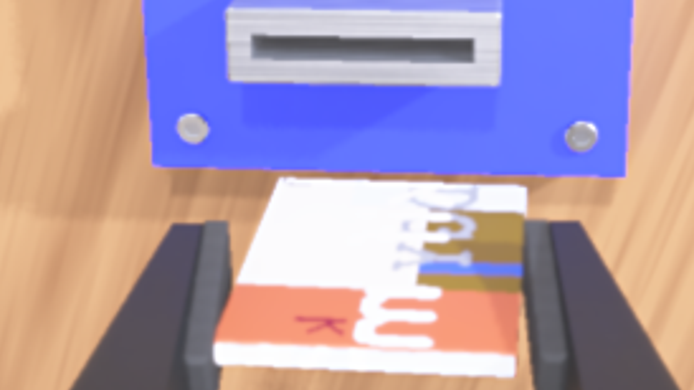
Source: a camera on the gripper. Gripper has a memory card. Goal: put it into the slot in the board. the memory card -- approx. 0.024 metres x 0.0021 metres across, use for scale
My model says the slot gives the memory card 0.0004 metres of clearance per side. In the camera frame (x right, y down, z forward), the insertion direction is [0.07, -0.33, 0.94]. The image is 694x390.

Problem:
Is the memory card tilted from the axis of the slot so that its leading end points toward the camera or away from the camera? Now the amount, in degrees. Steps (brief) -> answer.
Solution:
If it were straight, the memory card would be seen about 23° from end-on
It's seen about 25° from end-on
Its tail end leans 25 - 23 = 2° away from the camera, so its leading end points toward the camera
Final answer: 2° toward

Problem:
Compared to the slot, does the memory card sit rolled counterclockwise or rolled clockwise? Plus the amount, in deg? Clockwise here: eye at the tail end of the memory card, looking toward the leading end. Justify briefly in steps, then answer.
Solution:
Across its leading end, its midline runs from (280, 187) to (525, 196)
Matched to the slot, that would run from (280, 187) to (525, 196)
So it's rolled about 0°
Final answer: 0°

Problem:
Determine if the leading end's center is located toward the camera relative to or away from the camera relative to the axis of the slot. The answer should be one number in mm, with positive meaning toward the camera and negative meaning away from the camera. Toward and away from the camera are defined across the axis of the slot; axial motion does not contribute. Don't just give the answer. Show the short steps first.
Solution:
Leading end at (402, 191), slot at (362, 49)
Gap along the axis ≈ 23.0 mm
Pushed straight in, it lands at (416, 112)
Its miss has a component of 48.9 px away from the camera
Scale that way ≈ 8.52 px/mm
Offset = 48.9 / 8.52 = 5.7 mm
Final answer: -5.7

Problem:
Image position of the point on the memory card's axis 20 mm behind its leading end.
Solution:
(380, 288)

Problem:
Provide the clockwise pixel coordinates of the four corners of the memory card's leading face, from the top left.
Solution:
(280, 177), (525, 186), (525, 205), (281, 197)

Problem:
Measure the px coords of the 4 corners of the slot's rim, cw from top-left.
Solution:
(250, 34), (475, 38), (474, 63), (251, 59)

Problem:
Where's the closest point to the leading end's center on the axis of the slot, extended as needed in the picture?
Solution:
(340, 120)
